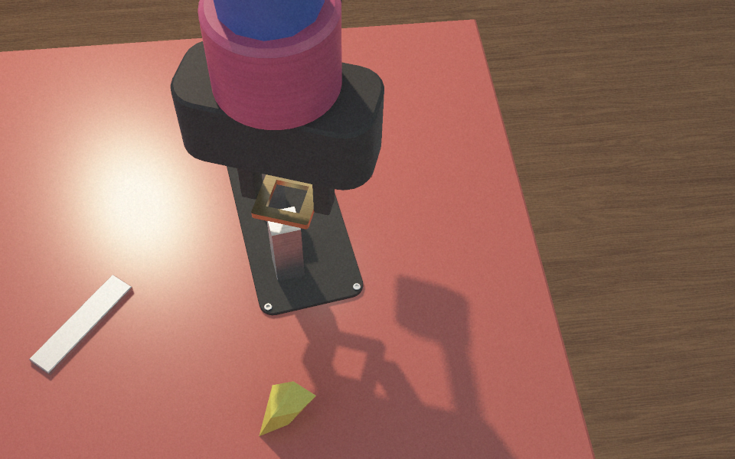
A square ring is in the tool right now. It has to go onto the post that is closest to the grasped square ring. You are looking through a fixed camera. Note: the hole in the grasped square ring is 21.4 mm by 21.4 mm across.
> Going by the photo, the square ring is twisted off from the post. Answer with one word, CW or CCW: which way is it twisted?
CW
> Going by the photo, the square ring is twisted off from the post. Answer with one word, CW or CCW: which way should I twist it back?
CCW
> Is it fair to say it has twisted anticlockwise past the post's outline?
No
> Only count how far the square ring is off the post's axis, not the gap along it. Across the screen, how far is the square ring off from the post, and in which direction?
4.4 mm to the right
